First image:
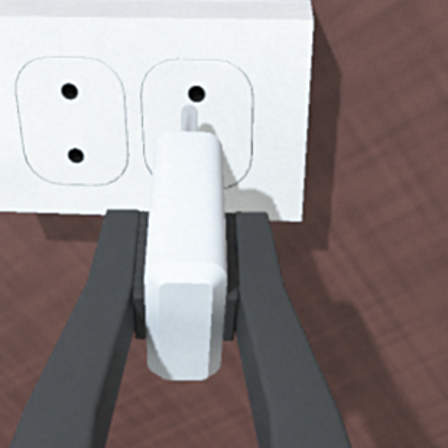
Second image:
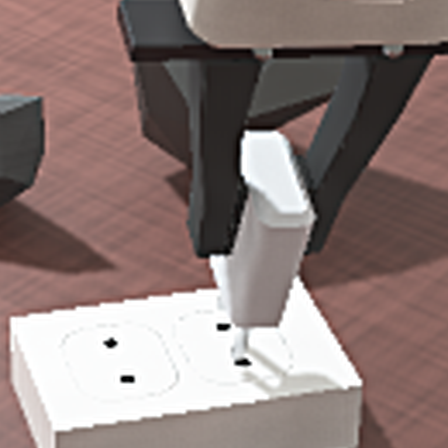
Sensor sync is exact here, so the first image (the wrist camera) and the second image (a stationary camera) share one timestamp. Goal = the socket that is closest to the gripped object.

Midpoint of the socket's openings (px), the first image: [197, 127]
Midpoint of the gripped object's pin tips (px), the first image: [188, 139]
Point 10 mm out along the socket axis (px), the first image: [193, 141]
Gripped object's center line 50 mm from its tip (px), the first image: [185, 278]
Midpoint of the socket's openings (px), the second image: [232, 344]
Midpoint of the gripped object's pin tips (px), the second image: [229, 331]
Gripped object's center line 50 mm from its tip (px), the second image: [263, 211]
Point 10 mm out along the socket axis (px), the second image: [234, 316]
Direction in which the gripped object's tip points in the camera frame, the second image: [-0.06, 0.67, 0.74]
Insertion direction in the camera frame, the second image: [0.07, 0.83, 0.56]
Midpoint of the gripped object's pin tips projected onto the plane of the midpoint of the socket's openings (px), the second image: [228, 347]
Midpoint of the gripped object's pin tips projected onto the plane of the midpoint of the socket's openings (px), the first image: [191, 131]
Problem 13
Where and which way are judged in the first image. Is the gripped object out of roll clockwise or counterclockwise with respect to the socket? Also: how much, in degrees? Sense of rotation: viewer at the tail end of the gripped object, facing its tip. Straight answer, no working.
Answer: Clockwise, 3°
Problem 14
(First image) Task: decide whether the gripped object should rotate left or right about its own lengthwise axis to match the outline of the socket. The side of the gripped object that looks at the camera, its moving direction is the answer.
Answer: Left
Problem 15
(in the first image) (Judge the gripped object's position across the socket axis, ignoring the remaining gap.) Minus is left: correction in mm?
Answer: 1.3 mm
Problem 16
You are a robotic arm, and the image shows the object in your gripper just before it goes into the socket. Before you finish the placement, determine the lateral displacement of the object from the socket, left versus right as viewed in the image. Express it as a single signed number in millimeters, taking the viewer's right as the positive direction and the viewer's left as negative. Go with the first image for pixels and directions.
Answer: -1.3 mm
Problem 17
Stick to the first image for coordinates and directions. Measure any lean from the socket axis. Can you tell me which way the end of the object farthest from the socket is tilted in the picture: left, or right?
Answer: Right
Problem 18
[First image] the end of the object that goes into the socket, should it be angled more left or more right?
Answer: right
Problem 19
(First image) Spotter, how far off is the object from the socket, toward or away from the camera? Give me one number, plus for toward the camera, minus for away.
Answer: -1.7 mm
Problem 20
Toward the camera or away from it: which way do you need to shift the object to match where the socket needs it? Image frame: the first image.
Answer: Toward
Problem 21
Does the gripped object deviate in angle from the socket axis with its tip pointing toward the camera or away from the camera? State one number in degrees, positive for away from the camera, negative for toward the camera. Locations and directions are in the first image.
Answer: -13
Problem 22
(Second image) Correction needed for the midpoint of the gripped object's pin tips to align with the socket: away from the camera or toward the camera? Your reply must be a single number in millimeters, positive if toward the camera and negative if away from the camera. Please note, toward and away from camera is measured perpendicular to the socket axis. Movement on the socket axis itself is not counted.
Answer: -1.8
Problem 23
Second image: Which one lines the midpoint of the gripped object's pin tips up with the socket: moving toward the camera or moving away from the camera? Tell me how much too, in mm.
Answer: Away, 1.8 mm
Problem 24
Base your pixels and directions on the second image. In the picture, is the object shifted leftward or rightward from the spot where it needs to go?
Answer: It's shifted leftward.
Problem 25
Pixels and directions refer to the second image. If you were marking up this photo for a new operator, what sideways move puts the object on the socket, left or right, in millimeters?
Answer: Right, 1.2 mm
